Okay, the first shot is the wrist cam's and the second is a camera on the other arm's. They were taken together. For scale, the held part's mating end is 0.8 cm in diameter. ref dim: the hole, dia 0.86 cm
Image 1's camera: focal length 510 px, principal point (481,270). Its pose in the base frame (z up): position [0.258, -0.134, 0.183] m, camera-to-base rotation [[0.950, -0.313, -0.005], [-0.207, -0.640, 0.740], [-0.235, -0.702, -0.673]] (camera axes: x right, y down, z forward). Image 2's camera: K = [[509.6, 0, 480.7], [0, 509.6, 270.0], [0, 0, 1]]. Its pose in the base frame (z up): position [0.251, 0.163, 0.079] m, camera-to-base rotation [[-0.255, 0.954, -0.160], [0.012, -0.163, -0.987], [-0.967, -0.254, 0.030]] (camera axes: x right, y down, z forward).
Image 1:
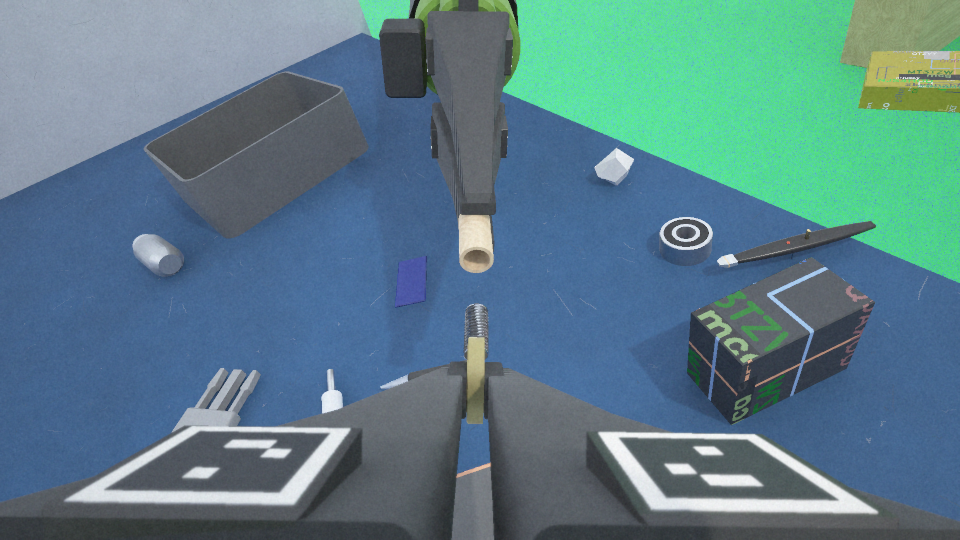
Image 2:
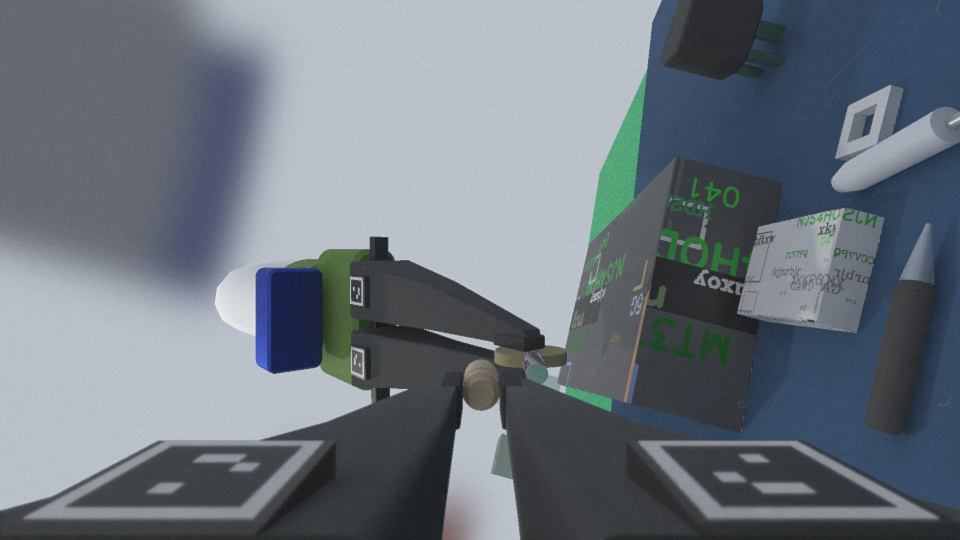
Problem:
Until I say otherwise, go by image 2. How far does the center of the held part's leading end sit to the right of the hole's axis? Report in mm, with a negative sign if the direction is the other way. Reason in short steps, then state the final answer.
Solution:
Tip at (536,373), hole at (481,376)
Gap along the axis ≈ 4.1 mm
Pushed straight in, it lands at (538,376)
Its miss has a component of 57.2 px to the right
Scale that way ≈ 2.99 px/mm
Offset = 57.2 / 2.99 = 19.1 mm
Answer: 19.1

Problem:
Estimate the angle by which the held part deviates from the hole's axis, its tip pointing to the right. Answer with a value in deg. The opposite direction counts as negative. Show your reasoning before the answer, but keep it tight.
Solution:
Tip at (536,373)
30 mm back along its center line: (530,354)
If it were straight, that would be at (528,358)
The difference has a component of 1.6 px to the right
At about 2.49 px/mm, that's 1.6 / 2.49 = 0.6 mm
Its rear end leans asin(0.6 / 30) = 1° that way, so its tip points to the left
Answer: -1

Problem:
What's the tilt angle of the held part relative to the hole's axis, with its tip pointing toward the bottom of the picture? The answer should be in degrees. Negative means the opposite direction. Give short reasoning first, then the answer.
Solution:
Tip at (536,373)
30 mm back along its center line: (530,354)
If it were straight, that would be at (528,358)
The difference has a component of 3.8 px toward the top of the picture
At about 2.49 px/mm, that's 3.8 / 2.49 = 1.5 mm
Its rear end leans asin(1.5 / 30) = 3° that way, so its tip points toward the bottom of the picture
Answer: 3
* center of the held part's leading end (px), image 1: (476,310)
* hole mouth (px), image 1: (476,260)
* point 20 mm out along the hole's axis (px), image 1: (479,304)
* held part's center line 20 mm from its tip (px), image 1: (475,358)
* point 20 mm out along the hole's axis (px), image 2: (481,364)
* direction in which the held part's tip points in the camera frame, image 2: [-0.02, 0.05, -1.00]
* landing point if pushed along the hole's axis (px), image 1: (476,302)

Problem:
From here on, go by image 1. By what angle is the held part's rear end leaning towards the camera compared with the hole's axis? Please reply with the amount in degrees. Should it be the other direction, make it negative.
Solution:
-1
